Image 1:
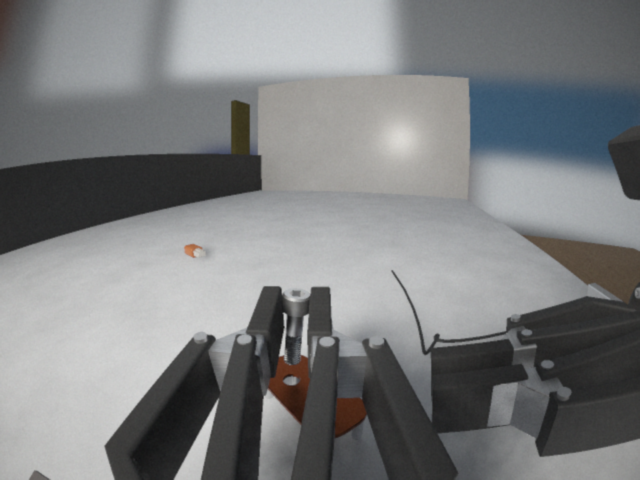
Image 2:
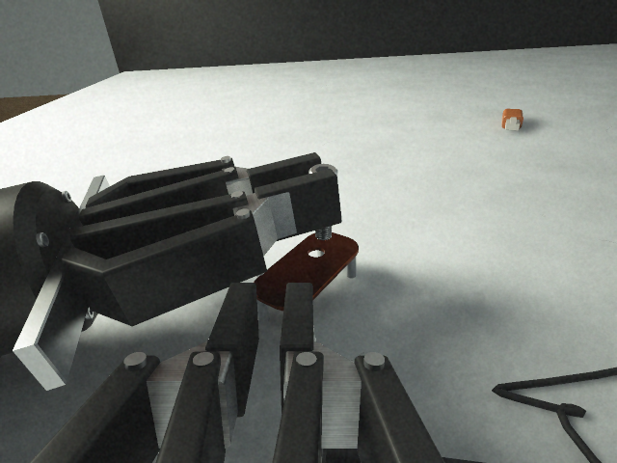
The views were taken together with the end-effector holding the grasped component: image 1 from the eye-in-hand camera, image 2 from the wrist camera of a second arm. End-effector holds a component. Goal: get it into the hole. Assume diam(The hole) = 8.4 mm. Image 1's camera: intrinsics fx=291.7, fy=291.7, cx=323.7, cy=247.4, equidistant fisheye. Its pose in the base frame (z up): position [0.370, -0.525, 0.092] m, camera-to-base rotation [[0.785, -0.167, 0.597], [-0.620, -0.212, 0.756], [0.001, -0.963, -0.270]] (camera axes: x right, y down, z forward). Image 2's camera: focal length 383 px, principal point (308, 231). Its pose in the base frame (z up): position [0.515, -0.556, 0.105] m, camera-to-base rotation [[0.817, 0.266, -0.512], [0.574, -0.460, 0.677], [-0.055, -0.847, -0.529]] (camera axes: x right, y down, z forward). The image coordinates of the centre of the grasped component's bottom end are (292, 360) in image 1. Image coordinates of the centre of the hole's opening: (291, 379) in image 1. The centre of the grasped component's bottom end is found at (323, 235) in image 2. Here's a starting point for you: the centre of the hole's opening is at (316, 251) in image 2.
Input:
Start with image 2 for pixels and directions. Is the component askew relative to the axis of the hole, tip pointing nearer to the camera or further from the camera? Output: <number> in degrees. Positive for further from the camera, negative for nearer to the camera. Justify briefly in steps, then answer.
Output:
If it were straight, the component would be seen about 57° from end-on
It's seen about 51° from end-on
Its tail end leans 57 - 51 = 6° nearer to the camera, so its tip points further from the camera
Answer: 6
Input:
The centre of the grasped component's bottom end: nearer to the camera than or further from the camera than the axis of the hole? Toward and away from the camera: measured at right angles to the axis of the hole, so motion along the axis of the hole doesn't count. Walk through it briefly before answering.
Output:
Image 2: tip at (323, 235), hole at (316, 251)
Image 1: tip at (292, 360), hole at (291, 379)
Let g be the gap along the axis, d the offset away from image 2's camera, and s the offset to the right in image 2
s ≈ 3.9 mm
In image 2 it looks 7.6 mm out along the axis: 0.82 g + 0.57 d - 0.01 s = 7.6
In image 1 it looks 0.9 mm across the axis (right is positive): -0.91 d + 0.42 s = 0.9
Solving: g = 8.8 mm, d = 0.8 mm
Answer: further
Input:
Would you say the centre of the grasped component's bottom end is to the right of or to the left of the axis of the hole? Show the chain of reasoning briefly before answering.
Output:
Tip at (323, 235), hole at (316, 251)
Gap along the axis ≈ 8.7 mm
Pushed straight in, it lands at (324, 250)
Its miss has a component of 7.8 px to the right
Scale that way ≈ 2.03 px/mm
Offset = 7.8 / 2.03 = 3.8 mm
Answer: right
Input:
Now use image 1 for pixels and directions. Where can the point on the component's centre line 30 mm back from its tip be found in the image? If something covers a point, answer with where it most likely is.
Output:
(296, 305)
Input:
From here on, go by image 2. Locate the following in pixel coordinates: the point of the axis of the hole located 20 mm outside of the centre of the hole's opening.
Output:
(314, 216)
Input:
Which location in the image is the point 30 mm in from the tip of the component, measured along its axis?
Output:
(323, 181)
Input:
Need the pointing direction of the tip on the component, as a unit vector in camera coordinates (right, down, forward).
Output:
[0.03, 0.79, 0.61]
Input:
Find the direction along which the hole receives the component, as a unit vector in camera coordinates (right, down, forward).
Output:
[0.06, 0.85, 0.53]
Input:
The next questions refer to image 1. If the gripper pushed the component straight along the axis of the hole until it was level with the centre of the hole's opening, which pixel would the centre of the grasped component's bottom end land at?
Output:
(293, 374)
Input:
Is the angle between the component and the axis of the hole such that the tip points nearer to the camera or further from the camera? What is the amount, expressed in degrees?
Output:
further, 1 degree
